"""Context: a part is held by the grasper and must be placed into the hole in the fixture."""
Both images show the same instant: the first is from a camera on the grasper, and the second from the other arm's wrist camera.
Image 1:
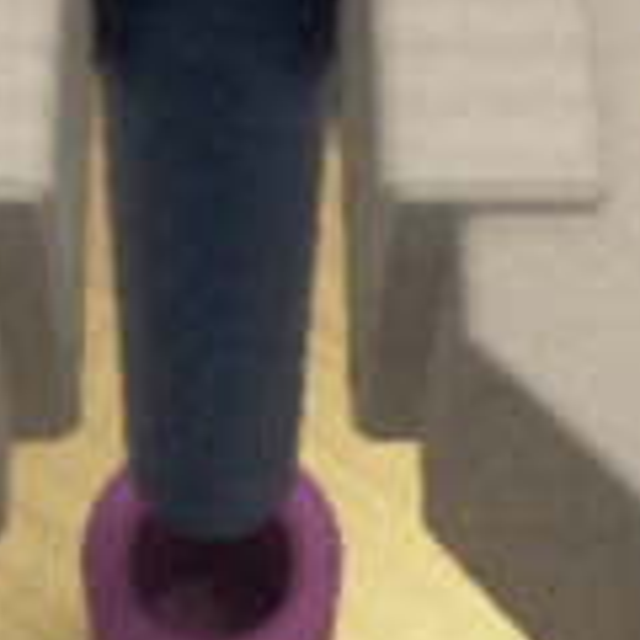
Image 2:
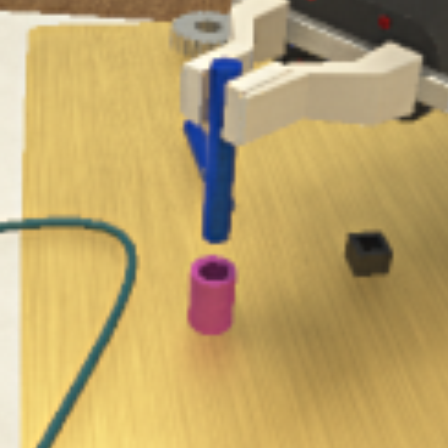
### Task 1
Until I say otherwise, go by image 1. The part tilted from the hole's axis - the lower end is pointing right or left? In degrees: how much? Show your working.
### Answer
Lower end at (212, 455)
30 mm back along its center line: (213, 215)
If it were straight, that would be at (212, 219)
The difference has a component of 1.3 px right
At about 20.71 px/mm, that's 1.3 / 20.71 = 0.1 mm
Its top leans asin(0.1 / 30) = 0° that way
So: 0°
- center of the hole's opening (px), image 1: (212, 554)
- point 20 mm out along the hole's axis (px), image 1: (212, 435)
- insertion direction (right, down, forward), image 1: [0.00, 0.56, 0.83]
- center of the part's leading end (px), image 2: (215, 235)
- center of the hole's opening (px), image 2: (213, 270)
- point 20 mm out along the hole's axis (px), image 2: (216, 227)
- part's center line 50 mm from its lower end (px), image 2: (223, 114)
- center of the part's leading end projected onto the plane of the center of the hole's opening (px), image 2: (213, 270)
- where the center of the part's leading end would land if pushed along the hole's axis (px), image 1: (212, 551)
